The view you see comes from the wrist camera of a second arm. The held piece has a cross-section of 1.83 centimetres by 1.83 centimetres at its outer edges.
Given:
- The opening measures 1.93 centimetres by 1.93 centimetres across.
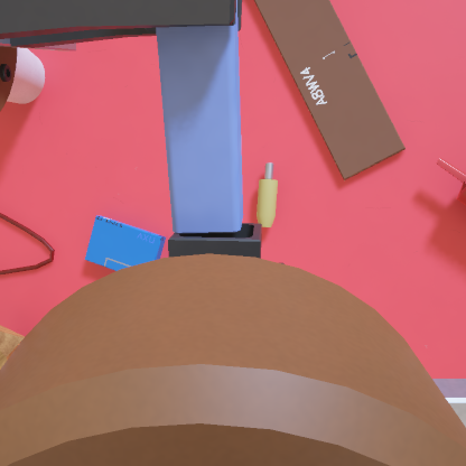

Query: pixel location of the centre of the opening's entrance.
(218, 230)

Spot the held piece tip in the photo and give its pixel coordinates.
(209, 223)

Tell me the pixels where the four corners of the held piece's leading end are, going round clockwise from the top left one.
(182, 215), (243, 214), (240, 232), (171, 234)

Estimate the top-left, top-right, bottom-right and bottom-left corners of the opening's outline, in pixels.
(188, 223), (254, 224), (252, 238), (177, 236)

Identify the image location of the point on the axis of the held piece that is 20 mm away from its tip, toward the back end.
(205, 150)

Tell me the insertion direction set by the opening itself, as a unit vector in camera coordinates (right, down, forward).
[0.01, 0.96, 0.28]

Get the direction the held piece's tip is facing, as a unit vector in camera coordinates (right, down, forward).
[0.06, 0.92, 0.38]

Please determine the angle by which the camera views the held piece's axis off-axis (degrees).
74

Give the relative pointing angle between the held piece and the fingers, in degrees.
86

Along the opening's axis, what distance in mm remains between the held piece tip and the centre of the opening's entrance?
1.3 mm

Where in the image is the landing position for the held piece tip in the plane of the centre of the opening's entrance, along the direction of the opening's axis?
(209, 228)

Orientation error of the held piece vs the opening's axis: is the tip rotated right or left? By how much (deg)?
3 degrees right

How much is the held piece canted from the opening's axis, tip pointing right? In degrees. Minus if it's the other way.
3

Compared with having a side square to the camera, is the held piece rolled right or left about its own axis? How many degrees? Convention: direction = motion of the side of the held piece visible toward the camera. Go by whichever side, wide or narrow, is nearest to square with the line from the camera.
7 degrees left

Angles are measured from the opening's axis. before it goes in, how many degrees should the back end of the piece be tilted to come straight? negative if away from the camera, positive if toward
-6°

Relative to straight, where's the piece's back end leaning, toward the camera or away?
It's leaning toward the camera.

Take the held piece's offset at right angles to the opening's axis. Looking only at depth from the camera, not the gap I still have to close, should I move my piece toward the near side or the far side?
Toward the near side.

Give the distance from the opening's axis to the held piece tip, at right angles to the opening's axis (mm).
3.8
